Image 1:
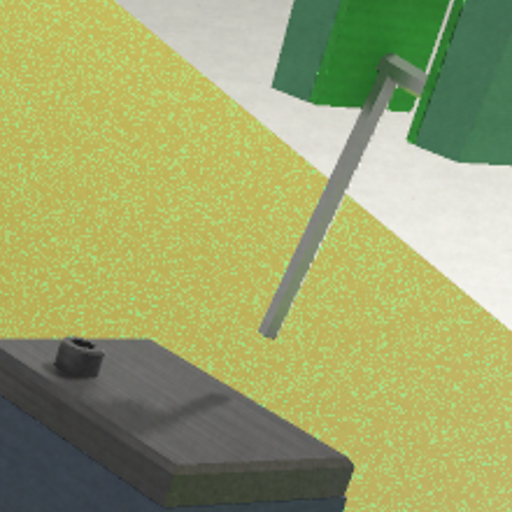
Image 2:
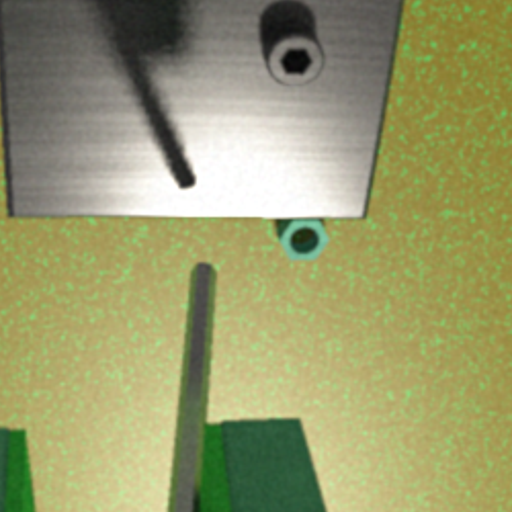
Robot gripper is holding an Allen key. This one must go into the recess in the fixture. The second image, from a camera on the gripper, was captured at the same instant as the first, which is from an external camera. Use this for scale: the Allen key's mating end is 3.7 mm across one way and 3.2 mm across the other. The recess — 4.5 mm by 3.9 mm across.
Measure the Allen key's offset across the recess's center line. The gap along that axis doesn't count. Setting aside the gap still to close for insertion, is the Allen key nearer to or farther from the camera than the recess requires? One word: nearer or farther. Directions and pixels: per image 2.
farther
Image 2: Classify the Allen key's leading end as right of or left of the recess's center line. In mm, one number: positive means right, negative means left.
-18.7
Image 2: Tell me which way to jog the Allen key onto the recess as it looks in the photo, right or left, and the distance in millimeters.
Right, 18.7 millimeters
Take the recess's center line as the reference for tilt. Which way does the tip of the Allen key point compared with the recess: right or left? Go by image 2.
Right
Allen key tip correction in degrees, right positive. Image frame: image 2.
-8
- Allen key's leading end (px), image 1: (267,334)
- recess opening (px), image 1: (83,344)
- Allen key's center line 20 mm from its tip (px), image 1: (319,224)
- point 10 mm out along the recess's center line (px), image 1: (99,285)
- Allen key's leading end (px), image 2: (203,270)
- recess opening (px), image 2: (296,61)
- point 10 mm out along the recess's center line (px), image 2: (310,97)
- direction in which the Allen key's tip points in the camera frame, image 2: [0.12, -0.71, 0.69]
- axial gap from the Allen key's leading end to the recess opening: 5.7 mm
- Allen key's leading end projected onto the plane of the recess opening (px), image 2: (200,246)
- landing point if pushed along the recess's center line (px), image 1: (256,367)
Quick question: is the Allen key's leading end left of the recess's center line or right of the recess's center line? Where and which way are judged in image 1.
right
